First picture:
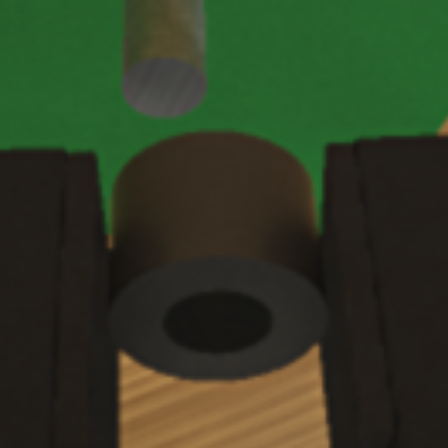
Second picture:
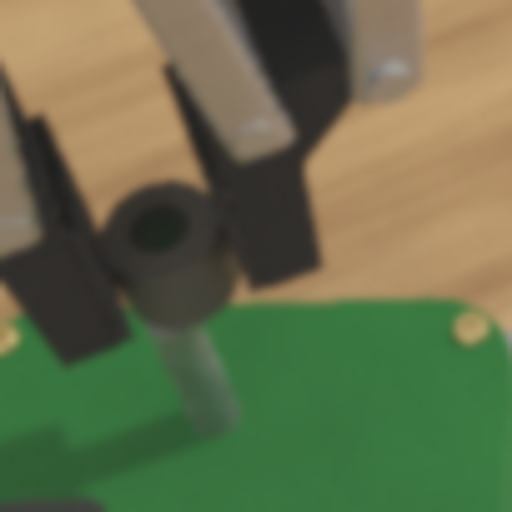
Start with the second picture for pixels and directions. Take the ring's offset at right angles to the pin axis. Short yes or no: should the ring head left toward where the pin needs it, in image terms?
Yes

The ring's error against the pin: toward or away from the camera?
Toward
